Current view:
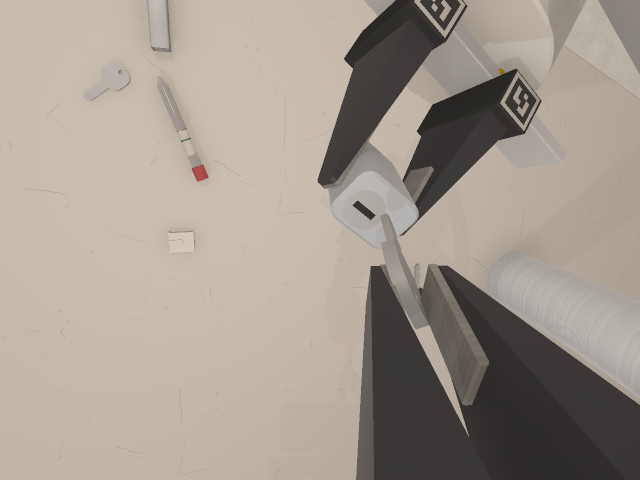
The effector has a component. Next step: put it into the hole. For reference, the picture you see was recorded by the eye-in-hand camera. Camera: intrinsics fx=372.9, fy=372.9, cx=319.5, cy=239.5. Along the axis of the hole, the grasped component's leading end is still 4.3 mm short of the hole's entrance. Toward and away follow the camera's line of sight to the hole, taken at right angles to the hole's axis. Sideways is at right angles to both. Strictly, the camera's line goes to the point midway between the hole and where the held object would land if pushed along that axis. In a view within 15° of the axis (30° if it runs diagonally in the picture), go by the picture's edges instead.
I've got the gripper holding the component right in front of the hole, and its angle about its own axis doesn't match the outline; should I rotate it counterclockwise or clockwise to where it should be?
Rotate it 21° counterclockwise.
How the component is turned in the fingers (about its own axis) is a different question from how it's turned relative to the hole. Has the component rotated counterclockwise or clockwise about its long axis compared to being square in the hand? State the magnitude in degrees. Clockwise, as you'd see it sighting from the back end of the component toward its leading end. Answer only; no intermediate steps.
counterclockwise, 29 deg
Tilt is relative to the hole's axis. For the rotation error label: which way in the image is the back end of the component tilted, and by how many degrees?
Left, 2°
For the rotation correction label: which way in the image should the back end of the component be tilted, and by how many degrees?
Right, 2°
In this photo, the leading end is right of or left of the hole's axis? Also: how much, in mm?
right, 6.0 mm
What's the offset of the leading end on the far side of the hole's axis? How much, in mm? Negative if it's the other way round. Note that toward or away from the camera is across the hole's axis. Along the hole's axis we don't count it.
3.8
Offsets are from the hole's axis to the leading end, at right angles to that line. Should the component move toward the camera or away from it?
toward
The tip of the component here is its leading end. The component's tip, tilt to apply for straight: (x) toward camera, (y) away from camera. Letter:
x
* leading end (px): (387, 220)
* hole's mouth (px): (364, 210)
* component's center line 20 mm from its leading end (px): (397, 255)
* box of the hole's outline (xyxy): [352, 200, 375, 220]
